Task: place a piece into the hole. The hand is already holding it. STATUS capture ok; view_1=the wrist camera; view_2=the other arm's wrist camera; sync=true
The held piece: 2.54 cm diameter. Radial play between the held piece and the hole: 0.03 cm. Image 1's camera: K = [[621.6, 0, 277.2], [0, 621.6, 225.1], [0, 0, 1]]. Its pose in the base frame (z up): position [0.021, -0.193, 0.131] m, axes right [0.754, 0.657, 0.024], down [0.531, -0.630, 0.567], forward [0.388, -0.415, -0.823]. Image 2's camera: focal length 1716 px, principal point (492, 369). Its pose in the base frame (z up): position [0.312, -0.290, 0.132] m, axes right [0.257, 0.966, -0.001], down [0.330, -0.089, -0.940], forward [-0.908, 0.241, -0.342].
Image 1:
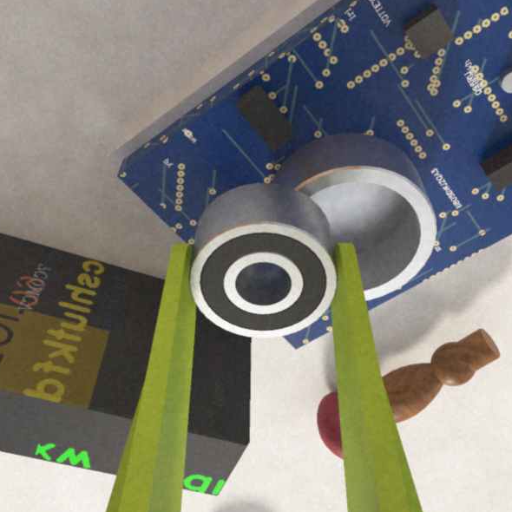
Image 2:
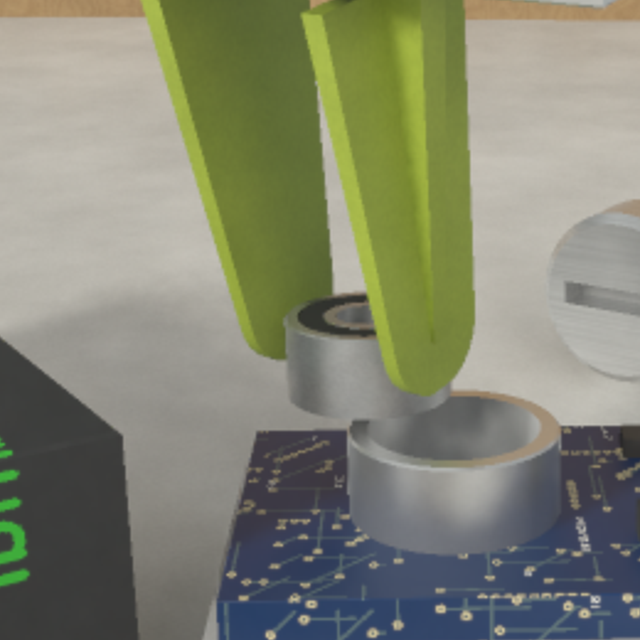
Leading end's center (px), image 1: (263, 241)
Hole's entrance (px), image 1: (352, 240)
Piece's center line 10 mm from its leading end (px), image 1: (263, 275)
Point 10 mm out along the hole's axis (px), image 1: (359, 273)
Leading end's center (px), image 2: (370, 391)
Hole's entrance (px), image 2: (454, 426)
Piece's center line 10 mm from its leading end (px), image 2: (368, 329)
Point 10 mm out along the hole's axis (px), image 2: (453, 363)
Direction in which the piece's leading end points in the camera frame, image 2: [0.00, 0.94, 0.33]
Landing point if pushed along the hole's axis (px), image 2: (370, 401)
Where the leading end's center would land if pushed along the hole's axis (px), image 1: (263, 236)
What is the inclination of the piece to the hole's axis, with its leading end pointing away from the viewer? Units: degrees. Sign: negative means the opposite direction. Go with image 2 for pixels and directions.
-1
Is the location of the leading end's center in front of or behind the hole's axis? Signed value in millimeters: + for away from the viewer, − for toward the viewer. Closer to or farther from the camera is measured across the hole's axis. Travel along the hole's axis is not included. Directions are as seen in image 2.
+11.2
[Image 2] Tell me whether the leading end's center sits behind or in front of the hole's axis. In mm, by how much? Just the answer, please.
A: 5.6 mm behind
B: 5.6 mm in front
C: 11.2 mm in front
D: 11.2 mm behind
D
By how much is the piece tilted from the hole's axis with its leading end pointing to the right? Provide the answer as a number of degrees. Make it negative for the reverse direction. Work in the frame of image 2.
0
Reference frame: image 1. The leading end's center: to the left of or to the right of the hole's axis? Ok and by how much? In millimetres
Left, 16.6 mm
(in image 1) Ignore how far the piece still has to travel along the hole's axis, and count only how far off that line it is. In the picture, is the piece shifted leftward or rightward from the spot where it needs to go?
It's shifted leftward.
